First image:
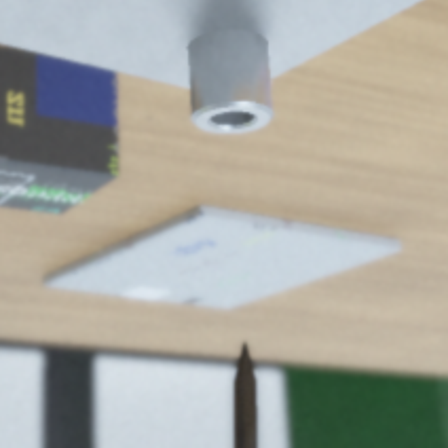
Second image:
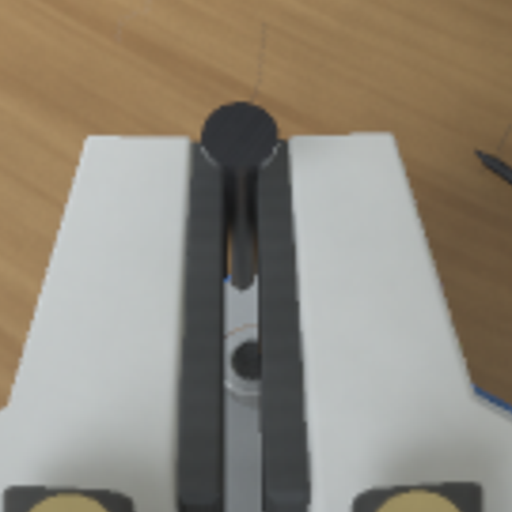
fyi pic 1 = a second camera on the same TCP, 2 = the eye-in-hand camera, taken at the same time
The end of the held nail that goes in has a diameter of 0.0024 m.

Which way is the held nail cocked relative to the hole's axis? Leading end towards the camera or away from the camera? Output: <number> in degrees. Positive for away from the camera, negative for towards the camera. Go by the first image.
-4
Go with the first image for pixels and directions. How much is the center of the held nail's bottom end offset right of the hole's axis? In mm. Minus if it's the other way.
-0.2
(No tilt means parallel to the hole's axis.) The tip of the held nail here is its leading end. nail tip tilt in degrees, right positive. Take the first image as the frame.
3
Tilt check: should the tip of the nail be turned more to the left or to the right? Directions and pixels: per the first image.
left
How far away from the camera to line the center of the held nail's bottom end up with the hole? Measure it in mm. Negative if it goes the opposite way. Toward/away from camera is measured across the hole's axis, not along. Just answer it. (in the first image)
-2.2
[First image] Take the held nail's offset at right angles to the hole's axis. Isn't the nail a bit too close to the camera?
No
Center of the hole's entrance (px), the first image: (232, 120)
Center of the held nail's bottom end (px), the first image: (244, 341)
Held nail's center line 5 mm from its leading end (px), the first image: (245, 396)
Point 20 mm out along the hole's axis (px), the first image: (246, 320)
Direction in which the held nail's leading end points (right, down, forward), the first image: [0.02, -0.91, 0.41]
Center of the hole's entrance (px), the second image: (253, 359)
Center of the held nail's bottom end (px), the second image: (242, 290)
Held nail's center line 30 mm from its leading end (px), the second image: (240, 150)
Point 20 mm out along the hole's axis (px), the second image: (242, 316)
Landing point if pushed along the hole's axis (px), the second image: (254, 340)
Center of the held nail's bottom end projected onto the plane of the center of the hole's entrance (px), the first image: (230, 128)
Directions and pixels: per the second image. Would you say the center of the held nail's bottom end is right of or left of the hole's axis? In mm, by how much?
Right, 0.1 mm
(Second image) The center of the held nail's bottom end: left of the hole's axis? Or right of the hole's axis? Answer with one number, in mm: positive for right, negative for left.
0.1
